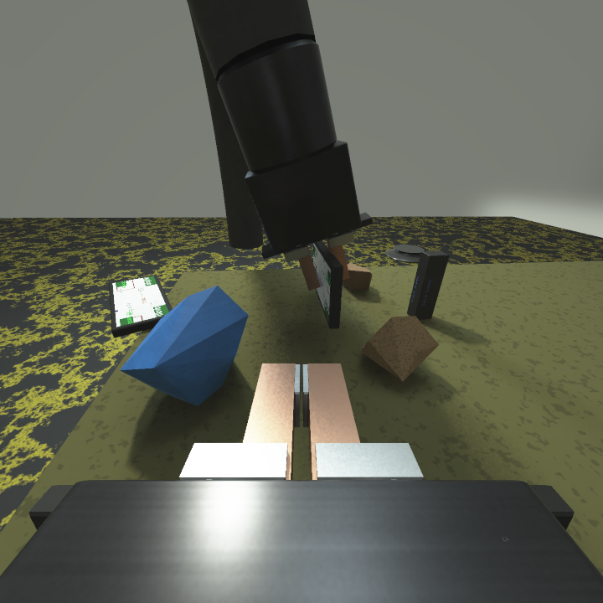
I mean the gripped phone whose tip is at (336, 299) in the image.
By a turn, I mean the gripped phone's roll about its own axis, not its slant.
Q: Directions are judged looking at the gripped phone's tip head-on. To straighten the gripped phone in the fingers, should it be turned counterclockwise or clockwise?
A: counterclockwise
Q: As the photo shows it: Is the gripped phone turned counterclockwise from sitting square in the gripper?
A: no
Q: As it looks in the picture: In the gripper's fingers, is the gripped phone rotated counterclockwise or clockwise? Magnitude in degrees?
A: 18° clockwise
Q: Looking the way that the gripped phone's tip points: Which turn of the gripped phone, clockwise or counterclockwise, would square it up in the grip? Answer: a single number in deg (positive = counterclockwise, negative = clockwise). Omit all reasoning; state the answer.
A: -18
